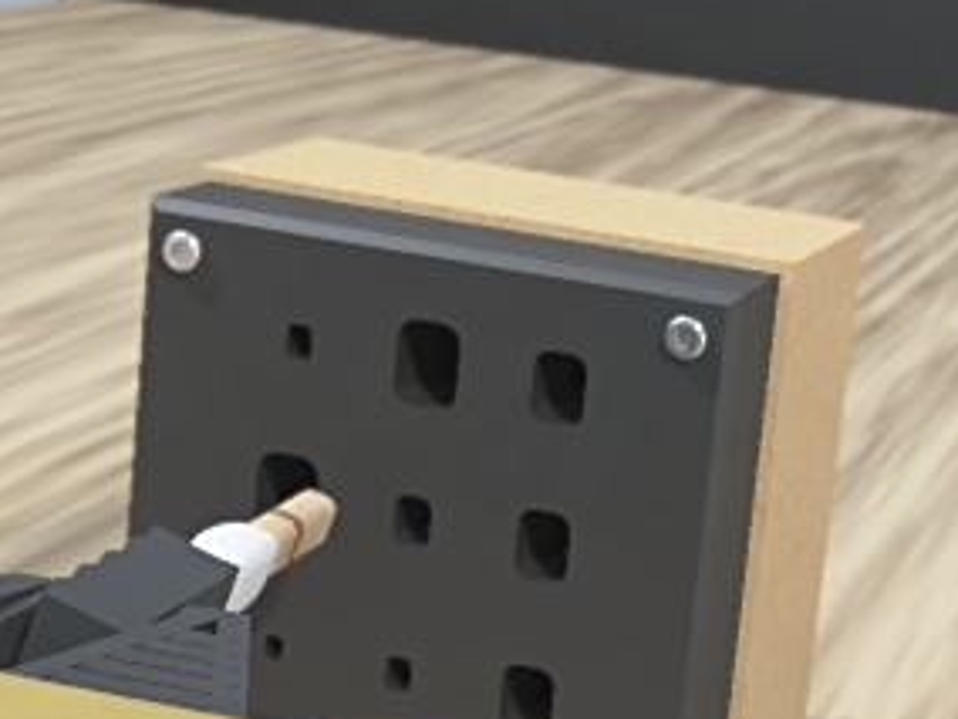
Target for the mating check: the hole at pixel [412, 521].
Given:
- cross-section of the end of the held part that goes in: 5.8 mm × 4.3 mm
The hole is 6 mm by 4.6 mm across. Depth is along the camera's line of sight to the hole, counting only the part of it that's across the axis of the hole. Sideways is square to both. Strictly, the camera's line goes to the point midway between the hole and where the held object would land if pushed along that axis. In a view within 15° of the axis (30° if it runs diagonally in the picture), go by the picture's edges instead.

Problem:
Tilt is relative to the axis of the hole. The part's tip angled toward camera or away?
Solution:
away

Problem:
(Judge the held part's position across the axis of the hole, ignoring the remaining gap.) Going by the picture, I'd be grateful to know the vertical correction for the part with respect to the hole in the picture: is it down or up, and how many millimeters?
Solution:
Down, 6 mm

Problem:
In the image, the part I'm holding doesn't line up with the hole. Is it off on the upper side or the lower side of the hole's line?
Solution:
upper

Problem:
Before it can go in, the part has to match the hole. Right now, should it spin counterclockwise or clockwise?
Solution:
counterclockwise

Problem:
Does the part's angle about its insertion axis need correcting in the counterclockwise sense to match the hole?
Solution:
Yes.

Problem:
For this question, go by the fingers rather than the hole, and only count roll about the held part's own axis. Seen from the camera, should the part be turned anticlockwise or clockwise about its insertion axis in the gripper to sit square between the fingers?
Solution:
Anticlockwise

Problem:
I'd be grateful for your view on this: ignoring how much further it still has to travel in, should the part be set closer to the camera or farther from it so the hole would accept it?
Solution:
closer

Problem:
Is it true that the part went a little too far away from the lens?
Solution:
Yes
